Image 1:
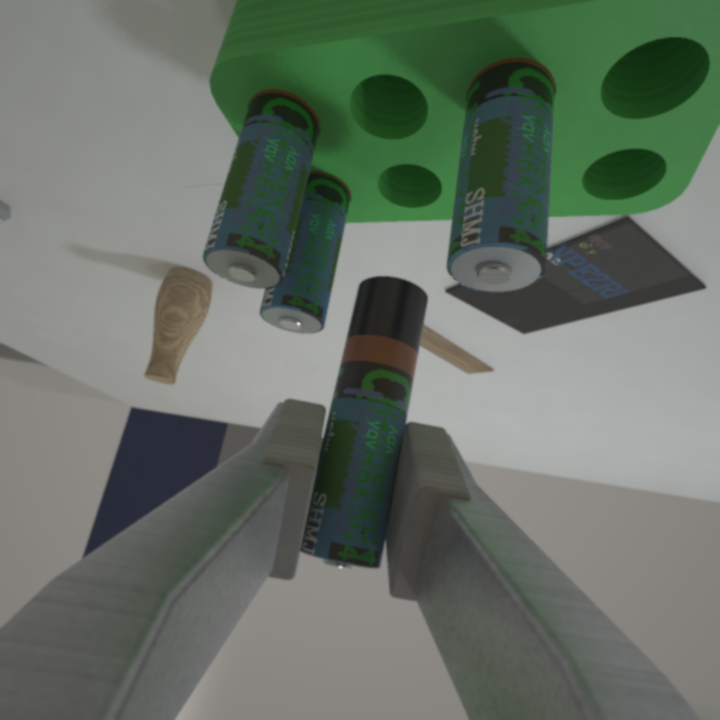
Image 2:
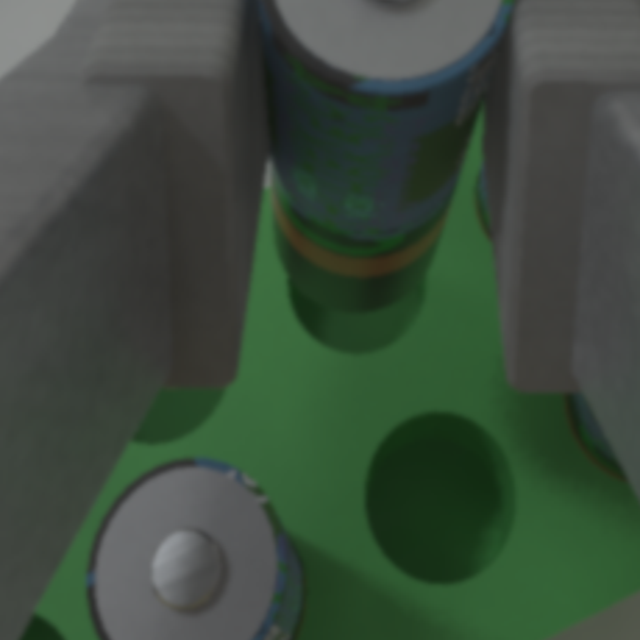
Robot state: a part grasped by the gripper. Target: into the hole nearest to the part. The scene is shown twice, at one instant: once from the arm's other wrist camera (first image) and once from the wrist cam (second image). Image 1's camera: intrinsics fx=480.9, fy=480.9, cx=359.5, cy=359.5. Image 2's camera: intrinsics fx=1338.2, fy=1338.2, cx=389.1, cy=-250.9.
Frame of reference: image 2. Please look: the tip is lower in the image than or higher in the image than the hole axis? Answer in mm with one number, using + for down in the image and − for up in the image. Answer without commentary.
3
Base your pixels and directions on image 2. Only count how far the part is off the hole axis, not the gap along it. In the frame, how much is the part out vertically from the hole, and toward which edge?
3 mm, toward the bottom edge
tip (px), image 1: [393, 293]
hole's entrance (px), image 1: [409, 187]
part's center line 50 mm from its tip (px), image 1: [352, 489]
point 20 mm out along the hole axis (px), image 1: [399, 247]
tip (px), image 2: [356, 226]
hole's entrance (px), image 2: [357, 278]
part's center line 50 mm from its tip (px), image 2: [378, 49]
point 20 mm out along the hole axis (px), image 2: [356, 237]
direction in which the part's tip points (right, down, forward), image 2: [-0.05, 0.57, 0.82]
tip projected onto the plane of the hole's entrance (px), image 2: [358, 303]
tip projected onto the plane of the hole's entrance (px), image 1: [411, 180]
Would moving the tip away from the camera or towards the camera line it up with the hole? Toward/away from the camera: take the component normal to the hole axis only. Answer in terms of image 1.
away
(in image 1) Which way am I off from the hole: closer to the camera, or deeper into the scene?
Closer to the camera.
